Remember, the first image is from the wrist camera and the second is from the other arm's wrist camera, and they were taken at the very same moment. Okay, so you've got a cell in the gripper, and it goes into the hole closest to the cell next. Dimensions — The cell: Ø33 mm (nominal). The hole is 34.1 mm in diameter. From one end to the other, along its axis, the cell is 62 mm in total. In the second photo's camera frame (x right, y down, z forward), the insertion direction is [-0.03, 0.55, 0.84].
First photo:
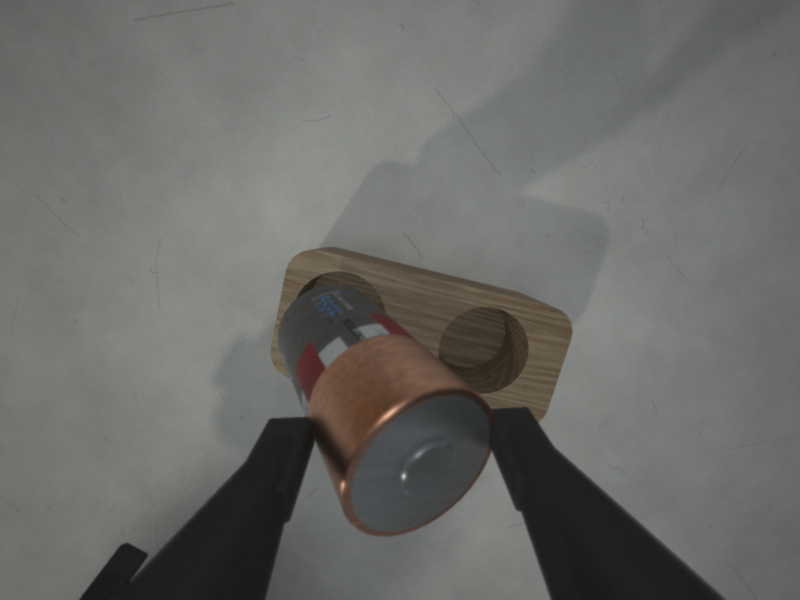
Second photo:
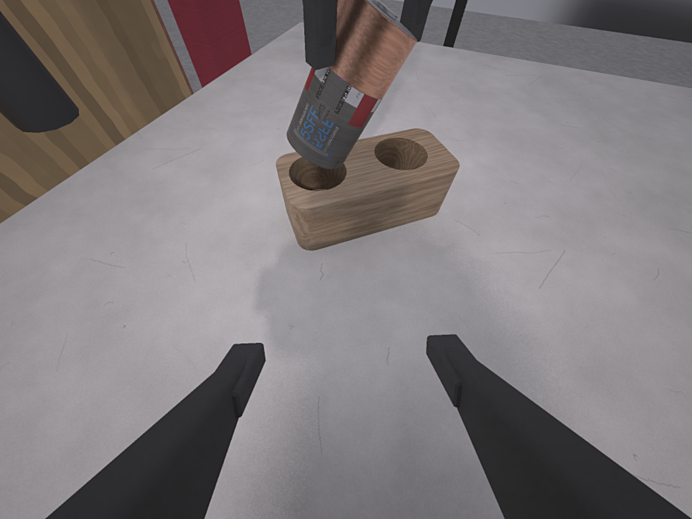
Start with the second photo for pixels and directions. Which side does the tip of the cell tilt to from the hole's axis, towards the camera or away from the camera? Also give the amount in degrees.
towards, 3°
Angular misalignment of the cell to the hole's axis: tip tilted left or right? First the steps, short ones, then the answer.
Tip at (316, 148)
50 mm back along its center line: (367, 43)
If it were straight, that would be at (307, 25)
The difference has a component of 60.8 px right
At about 2.57 px/mm, that's 60.8 / 2.57 = 23.7 mm
Its tail end leans asin(23.7 / 50) = 28° that way, so its tip points left
Answer: left
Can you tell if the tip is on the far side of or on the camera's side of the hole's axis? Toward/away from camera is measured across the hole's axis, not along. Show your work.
The second photo: tip at (316, 148), hole at (317, 171)
The first photo: tip at (330, 332), hole at (339, 317)
Let g be the gap along the axis, d the offset away from the second photo's camera, and s the offset to the right in the second photo
s ≈ -0.1 mm
In the second photo it looks 11.7 mm out along the axis: 0.79 g + 0.61 d = 11.7
In the first photo it looks 5.5 mm out along the axis: 0.26 g - 0.96 d - 0.09 s = 5.5
Solving: g = 15.9 mm, d = -1.4 mm
Answer: camera's side
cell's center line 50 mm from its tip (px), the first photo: (400, 428)
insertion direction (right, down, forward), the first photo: [-0.02, -0.17, 0.99]
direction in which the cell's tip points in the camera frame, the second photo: [-0.49, 0.55, 0.67]
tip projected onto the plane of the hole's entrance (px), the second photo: (317, 172)
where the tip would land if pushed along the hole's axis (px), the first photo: (337, 320)
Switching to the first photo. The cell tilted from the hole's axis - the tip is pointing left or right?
left
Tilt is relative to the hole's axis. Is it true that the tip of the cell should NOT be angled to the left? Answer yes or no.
yes
